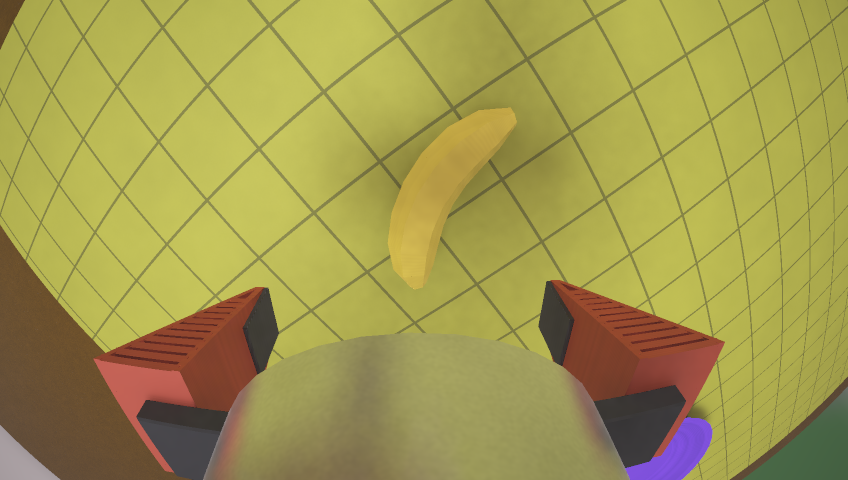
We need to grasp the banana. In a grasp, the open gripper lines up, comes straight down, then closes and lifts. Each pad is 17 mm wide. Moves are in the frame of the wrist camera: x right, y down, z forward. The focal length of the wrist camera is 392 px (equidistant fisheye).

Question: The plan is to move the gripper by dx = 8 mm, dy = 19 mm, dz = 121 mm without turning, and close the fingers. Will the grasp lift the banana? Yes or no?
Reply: No

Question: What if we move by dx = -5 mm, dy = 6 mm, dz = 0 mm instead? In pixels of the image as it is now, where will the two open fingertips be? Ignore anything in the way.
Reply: (261, 328) and (526, 323)

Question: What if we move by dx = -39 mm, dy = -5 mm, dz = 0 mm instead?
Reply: (174, 290) and (418, 290)

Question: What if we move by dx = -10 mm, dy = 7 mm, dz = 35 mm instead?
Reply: (284, 310) and (492, 306)

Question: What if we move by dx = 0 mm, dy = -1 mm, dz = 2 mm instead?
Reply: (276, 307) and (540, 301)

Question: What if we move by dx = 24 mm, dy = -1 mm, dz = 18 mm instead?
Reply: (357, 302) and (587, 292)

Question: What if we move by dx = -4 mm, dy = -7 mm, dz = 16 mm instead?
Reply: (280, 282) and (518, 277)

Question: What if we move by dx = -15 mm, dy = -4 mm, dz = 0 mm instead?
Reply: (230, 295) and (494, 292)

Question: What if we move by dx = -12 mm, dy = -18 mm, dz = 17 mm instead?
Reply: (259, 249) and (495, 244)
